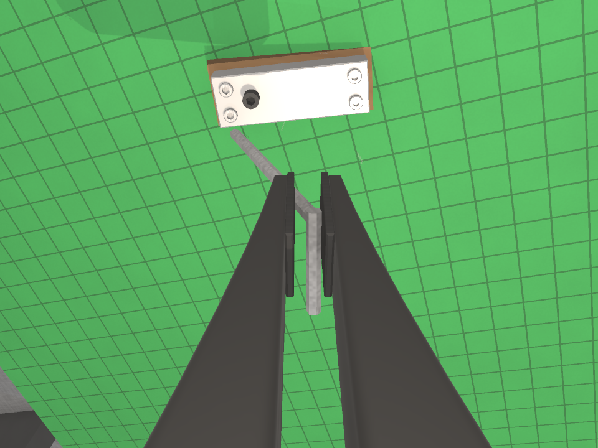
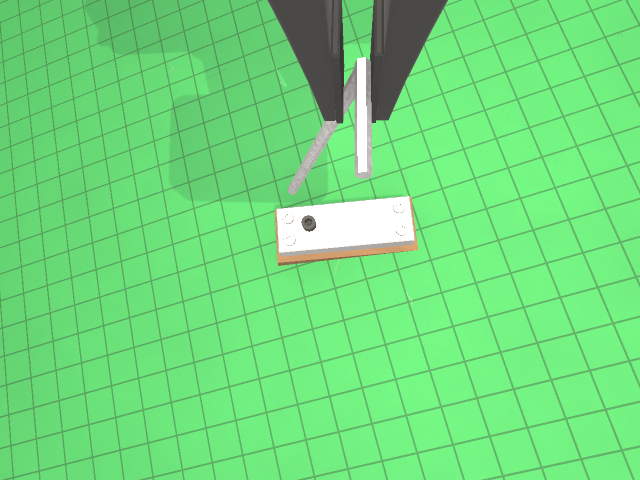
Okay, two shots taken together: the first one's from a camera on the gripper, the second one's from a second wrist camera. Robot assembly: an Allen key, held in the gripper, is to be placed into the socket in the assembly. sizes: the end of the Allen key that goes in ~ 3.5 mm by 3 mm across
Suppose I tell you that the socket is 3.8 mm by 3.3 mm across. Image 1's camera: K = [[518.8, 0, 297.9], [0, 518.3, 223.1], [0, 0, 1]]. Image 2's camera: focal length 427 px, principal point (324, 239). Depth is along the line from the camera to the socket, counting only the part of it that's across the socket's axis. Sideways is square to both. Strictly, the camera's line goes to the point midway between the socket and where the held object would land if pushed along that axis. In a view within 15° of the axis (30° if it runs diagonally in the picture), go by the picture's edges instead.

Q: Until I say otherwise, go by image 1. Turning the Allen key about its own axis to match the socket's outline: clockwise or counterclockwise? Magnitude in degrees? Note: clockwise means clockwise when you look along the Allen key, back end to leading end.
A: 6° counterclockwise
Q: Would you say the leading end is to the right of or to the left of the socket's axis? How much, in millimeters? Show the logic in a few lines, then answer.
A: Leading end at (234, 133), socket at (250, 101)
Gap along the axis ≈ 40.0 mm
Pushed straight in, it lands at (245, 97)
Its miss has a component of 5.5 px left
Scale that way ≈ 2.57 px/mm
Offset = 5.5 / 2.57 = 2.1 mm
So: 2.1 mm left
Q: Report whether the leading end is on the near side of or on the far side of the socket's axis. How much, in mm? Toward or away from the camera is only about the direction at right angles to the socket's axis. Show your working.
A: Image 1: leading end at (234, 133), socket at (250, 101)
Image 2: leading end at (291, 190), socket at (308, 222)
Let g be the gap along the axis, d the offset away from image 1's camera, and s the offset to the right in image 1
s ≈ -2.1 mm
In image 1 it looks 11.4 mm out along the axis: 0.3 g + 0.95 d + 0.02 s = 11.4
In image 2 it looks 12.7 mm out along the axis: 0.27 g - 0.71 d - 0.65 s = 12.7
Solving: g = 40.2 mm, d = -0.7 mm
So: 0.7 mm to the near side
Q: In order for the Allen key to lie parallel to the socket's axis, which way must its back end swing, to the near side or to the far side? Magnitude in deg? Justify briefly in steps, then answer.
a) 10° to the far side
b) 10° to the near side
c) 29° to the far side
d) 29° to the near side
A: Leading end at (234, 133)
50 mm back along its center line: (284, 186)
If it were straight, that would be at (212, 206)
The difference has a component of 32.5 px to the near side
At about 3.63 px/mm, that's 32.5 / 3.63 = 9.0 mm
Its back end leans asin(9.0 / 50) = 10° that way, so its leading end points to the far side
So: a
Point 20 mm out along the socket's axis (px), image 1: (246, 117)
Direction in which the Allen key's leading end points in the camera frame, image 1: [-0.35, -0.41, 0.84]
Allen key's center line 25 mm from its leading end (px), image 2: (309, 160)
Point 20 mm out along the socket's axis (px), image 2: (303, 209)
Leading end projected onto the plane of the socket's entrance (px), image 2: (304, 219)
